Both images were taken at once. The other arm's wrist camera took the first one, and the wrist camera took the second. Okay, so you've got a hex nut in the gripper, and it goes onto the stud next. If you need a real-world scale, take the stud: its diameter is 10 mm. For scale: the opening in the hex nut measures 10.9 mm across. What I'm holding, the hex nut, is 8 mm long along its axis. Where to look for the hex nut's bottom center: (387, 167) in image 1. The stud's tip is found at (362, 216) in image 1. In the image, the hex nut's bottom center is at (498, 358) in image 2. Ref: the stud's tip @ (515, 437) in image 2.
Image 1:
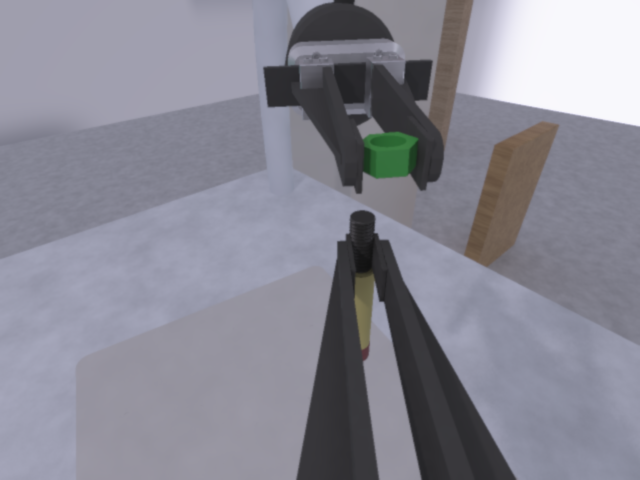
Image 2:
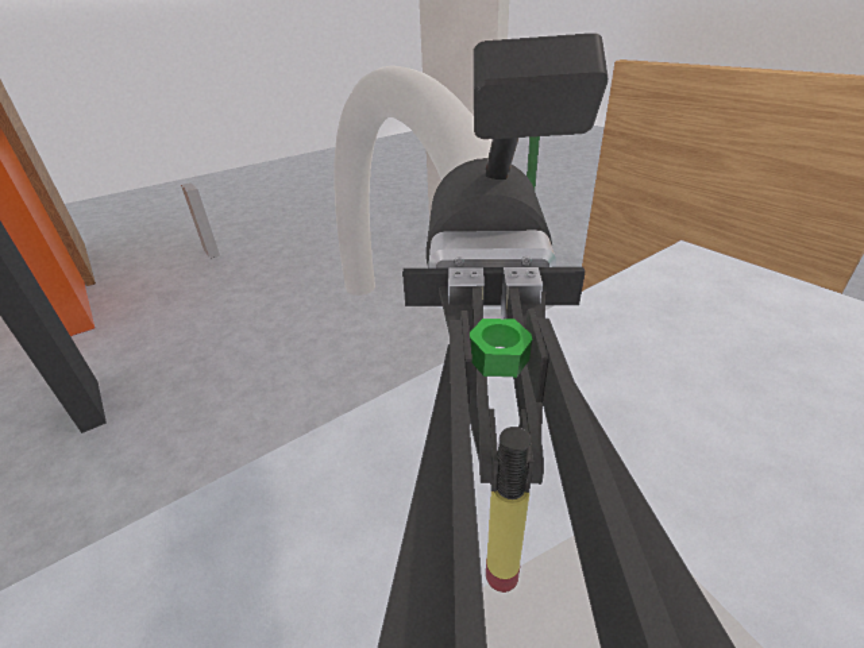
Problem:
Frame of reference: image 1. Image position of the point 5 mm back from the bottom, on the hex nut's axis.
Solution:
(387, 152)
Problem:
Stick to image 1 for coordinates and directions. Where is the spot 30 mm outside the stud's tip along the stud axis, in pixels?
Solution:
(366, 137)
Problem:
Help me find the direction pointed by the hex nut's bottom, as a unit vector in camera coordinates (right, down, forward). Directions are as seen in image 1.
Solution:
[0.07, 0.83, 0.56]
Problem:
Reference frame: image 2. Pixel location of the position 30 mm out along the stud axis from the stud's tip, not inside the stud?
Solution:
(522, 361)
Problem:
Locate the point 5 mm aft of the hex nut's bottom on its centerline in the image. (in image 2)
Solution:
(499, 345)
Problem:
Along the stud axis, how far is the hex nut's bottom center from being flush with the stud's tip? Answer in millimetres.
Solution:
23.4 mm
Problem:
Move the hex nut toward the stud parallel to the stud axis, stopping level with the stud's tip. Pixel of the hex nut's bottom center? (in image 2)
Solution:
(494, 415)
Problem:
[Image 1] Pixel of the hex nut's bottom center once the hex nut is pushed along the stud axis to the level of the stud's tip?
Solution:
(381, 229)
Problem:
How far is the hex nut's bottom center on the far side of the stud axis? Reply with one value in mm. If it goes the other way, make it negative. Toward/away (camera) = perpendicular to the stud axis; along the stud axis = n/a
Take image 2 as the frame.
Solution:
8.4
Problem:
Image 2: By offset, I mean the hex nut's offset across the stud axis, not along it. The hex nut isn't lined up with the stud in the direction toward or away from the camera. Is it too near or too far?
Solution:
Too far
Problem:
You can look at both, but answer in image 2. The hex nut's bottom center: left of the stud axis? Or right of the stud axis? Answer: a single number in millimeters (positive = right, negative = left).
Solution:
-6.8
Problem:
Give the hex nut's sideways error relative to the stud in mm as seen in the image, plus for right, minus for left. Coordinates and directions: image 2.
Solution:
-6.8 mm
